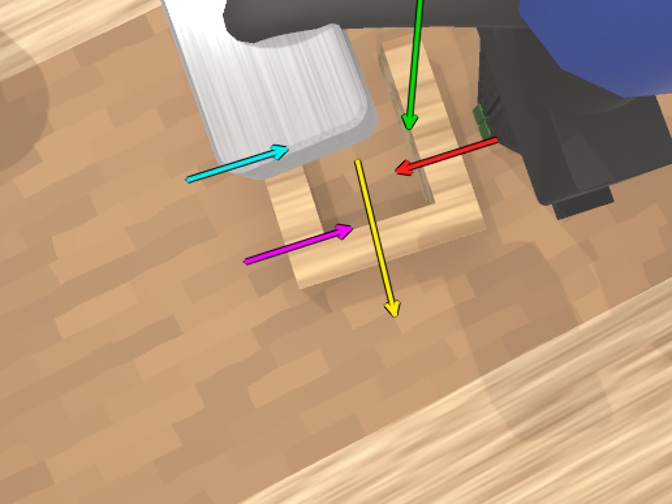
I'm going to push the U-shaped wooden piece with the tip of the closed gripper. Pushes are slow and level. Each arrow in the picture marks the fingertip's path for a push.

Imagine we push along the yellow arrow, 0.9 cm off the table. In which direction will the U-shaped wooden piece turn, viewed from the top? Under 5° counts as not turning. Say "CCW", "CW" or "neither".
neither
